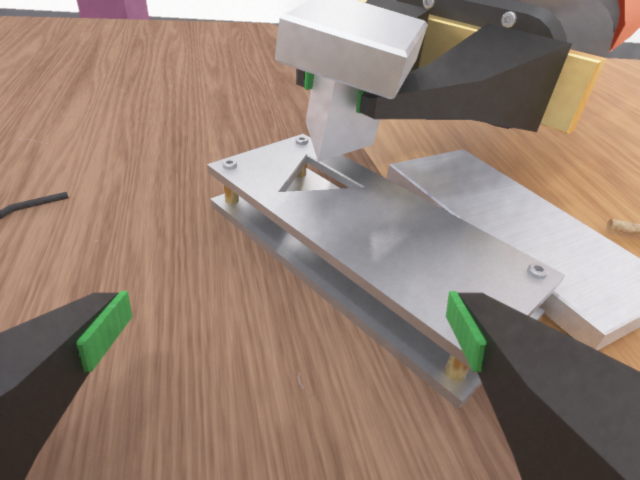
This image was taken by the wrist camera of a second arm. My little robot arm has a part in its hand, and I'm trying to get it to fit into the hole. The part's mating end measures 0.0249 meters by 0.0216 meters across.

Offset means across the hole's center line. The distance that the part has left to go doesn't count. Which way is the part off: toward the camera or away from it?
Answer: Away from the camera, 4.9 mm.
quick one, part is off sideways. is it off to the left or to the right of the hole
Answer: to the right
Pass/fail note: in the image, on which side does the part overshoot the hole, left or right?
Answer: Right
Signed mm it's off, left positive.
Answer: -4.2 mm
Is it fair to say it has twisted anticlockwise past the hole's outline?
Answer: Yes
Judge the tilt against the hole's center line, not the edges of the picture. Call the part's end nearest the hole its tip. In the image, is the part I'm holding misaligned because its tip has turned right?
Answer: No
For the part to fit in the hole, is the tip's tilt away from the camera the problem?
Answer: Yes
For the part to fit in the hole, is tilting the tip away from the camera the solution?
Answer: No
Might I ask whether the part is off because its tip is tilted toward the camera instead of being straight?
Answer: No
